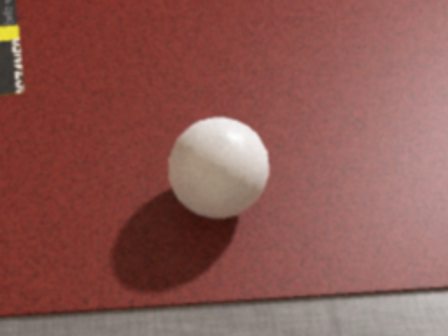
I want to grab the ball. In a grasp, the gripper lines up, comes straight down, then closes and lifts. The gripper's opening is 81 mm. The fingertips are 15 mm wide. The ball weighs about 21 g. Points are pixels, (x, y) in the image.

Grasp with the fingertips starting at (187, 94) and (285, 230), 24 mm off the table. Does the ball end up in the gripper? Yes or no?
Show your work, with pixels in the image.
Way in: clear.
The fingers overlap it by 17 mm from their tips.
Width at the pads: 39 mm
Once gripped, the pads press on it about 10° from head-on.
Weight: about 21 g
Center of mass: (218, 168), 6 mm horizontally from the middle of where it's gripped
The pads can hold that.
Answer: Yes
